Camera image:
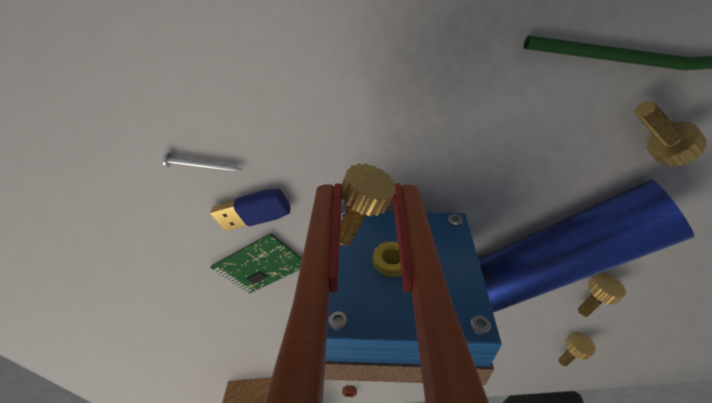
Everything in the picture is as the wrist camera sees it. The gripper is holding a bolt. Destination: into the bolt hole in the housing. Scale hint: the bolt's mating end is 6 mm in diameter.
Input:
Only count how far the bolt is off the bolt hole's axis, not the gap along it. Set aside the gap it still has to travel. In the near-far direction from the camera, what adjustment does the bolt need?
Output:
Move it farther from the camera.
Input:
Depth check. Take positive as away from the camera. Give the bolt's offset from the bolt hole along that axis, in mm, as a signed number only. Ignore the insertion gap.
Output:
-8.5
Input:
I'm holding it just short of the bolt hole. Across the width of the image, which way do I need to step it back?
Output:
To the right.
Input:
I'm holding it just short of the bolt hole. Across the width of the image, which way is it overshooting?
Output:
To the left.
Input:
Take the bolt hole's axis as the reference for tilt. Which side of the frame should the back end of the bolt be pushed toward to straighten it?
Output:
Left
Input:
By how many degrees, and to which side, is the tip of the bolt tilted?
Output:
19° to the left
